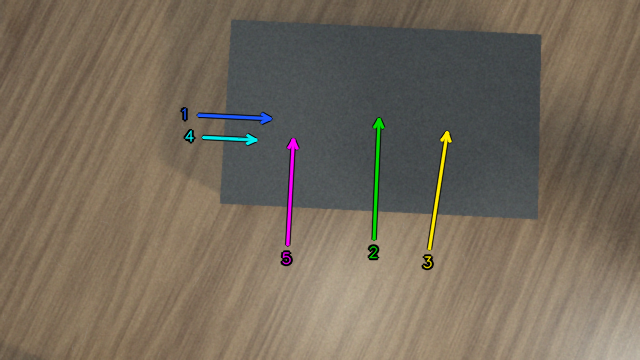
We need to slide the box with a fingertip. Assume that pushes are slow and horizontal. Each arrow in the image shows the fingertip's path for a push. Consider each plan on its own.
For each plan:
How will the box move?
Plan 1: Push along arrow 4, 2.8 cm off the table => It slides along with almost no turn.
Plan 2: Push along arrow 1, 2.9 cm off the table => It slides along with almost no turn.
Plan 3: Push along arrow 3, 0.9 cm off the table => It slides, and turns counterclockwise by about 30° (seen from above).
